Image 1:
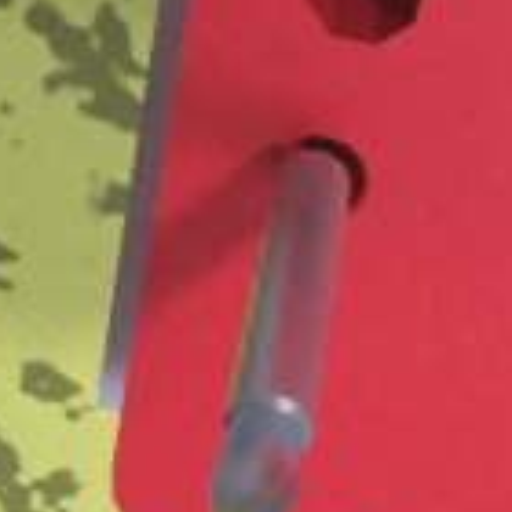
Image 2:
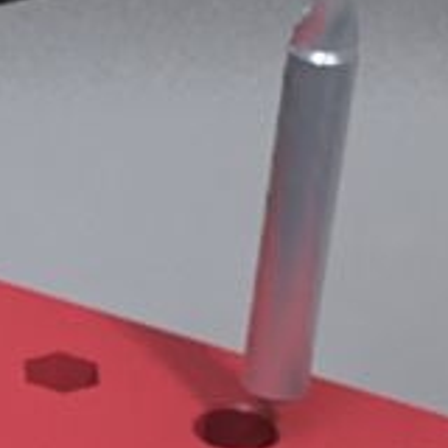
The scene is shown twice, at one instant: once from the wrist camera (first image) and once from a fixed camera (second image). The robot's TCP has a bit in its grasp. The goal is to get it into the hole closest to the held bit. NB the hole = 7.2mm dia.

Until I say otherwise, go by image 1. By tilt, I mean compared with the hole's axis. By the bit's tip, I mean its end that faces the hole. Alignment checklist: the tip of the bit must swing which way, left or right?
left
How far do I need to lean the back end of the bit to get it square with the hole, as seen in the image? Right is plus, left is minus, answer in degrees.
2°
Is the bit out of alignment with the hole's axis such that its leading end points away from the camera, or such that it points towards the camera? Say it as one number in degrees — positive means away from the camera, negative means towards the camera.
1
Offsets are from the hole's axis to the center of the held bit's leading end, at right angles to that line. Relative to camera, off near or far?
Near
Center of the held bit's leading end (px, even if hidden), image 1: [313, 179]
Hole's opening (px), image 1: [318, 180]
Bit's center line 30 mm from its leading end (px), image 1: [268, 429]
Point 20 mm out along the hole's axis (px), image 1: [302, 334]
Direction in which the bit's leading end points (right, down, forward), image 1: [0.03, -0.68, 0.74]
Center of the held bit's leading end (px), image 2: [273, 389]
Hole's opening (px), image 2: [236, 427]
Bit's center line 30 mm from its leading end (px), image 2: [323, 50]
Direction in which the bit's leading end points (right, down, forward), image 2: [-0.11, 0.91, 0.39]
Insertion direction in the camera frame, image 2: [-0.08, 0.90, 0.42]
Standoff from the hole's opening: 4.1 mm
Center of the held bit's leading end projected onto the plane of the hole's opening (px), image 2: [267, 432]
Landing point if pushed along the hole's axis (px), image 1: [316, 150]
